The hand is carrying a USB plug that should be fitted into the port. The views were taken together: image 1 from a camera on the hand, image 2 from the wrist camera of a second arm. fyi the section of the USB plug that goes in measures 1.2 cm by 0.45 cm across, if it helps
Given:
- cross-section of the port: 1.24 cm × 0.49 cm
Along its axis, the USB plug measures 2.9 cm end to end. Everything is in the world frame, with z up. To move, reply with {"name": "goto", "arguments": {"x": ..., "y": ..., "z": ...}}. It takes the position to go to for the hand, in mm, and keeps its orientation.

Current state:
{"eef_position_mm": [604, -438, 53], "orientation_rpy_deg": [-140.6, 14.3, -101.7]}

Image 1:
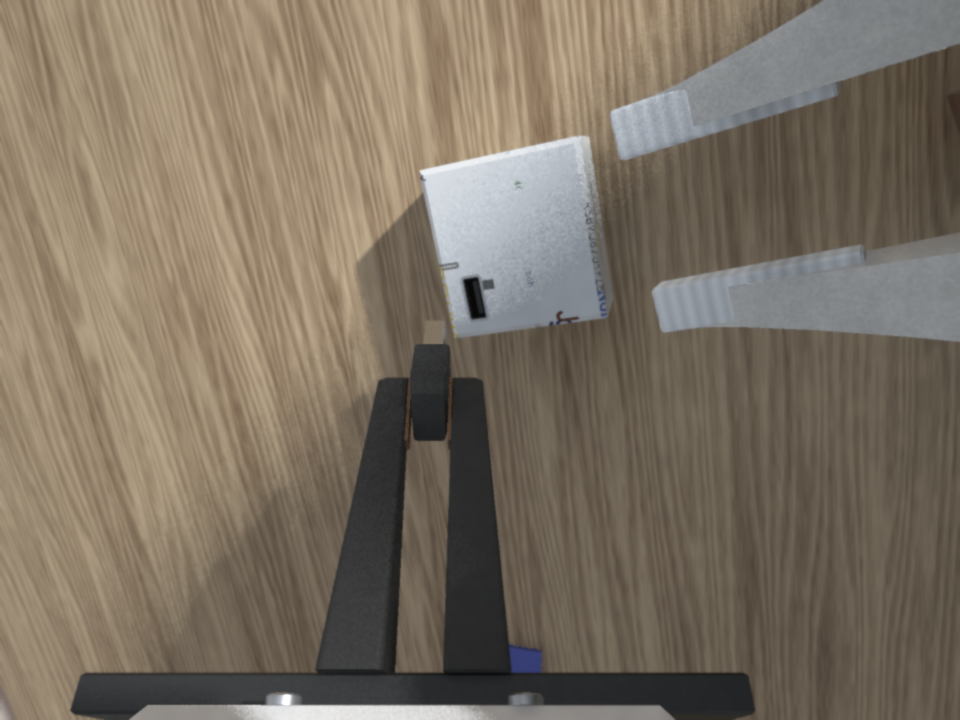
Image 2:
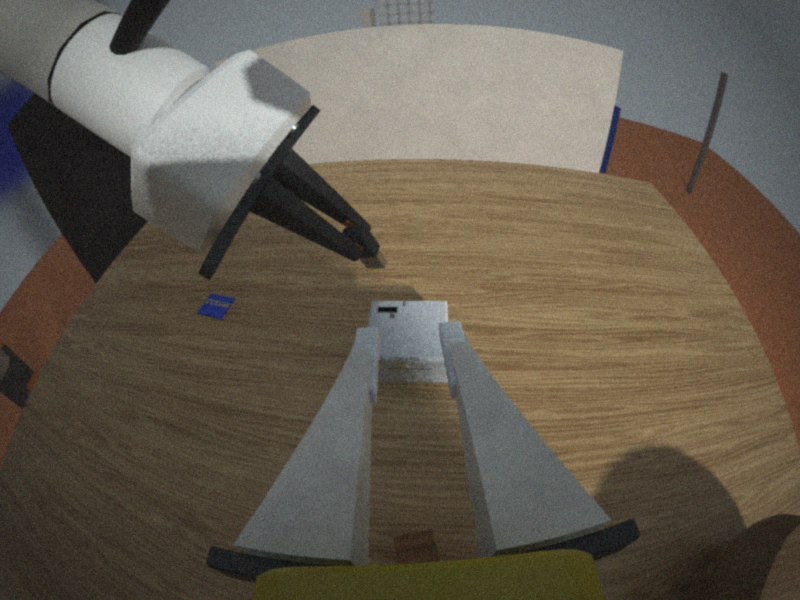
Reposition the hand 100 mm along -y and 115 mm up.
{"name": "goto", "arguments": {"x": 604, "y": -538, "z": 168}}
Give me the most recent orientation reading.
[-140.6, 14.3, -101.7]
